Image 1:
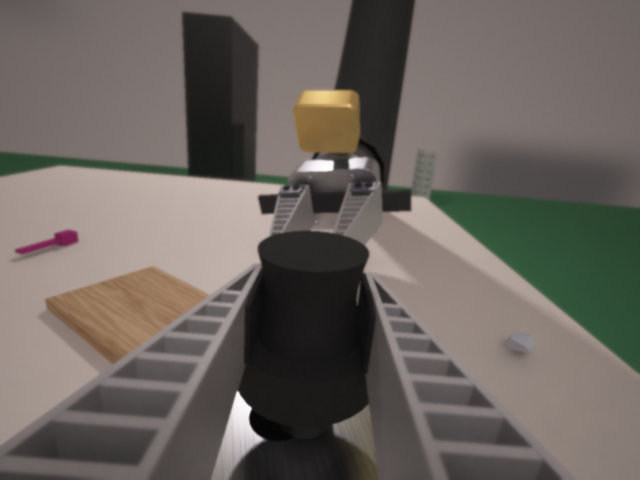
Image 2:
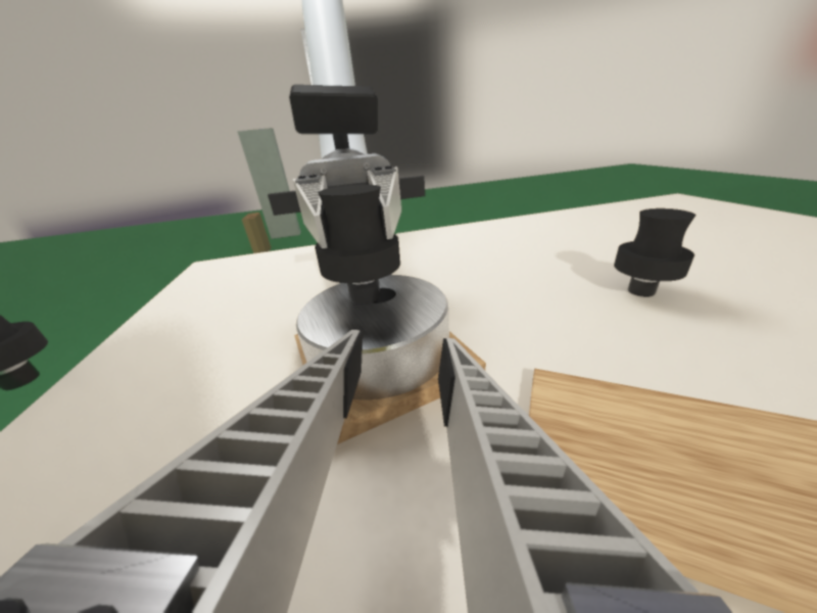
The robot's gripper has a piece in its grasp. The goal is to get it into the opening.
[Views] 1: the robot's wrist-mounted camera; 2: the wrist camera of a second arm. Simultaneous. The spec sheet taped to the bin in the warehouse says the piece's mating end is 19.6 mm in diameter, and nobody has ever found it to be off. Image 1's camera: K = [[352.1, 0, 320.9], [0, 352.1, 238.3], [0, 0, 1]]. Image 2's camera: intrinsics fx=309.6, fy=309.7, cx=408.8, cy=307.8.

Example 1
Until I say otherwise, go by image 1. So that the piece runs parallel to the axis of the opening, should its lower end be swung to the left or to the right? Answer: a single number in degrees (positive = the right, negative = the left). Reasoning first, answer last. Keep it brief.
Lower end at (304, 416)
50 mm back along its center line: (311, 291)
If it were straight, that would be at (315, 292)
The difference has a component of 4.3 px to the left
At about 3.21 px/mm, that's 4.3 / 3.21 = 1.3 mm
Its rear end leans asin(1.3 / 50) = 1° that way, so its lower end points to the right
=> -1
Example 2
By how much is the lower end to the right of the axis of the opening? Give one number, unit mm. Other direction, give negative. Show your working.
Lower end at (304, 416), opening at (278, 415)
Gap along the axis ≈ 0.4 mm
Pushed straight in, it lands at (304, 417)
Its miss has a component of 25.8 px to the right
Scale that way ≈ 2.8 px/mm
Offset = 25.8 / 2.8 = 9.2 mm
=> 9.2
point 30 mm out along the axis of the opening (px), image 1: (282, 345)
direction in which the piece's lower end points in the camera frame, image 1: [-0.06, 0.94, 0.33]
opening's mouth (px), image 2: (379, 295)
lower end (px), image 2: (365, 297)
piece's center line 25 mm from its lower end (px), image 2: (359, 259)
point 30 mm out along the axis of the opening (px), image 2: (373, 250)
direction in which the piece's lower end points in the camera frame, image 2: [0.06, 0.87, 0.50]
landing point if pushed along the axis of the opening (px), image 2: (365, 297)
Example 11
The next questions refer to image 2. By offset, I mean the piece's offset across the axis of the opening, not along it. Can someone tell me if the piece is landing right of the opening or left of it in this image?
It's landing left of it.
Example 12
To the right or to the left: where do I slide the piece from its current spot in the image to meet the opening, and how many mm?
To the right, 9.2 mm
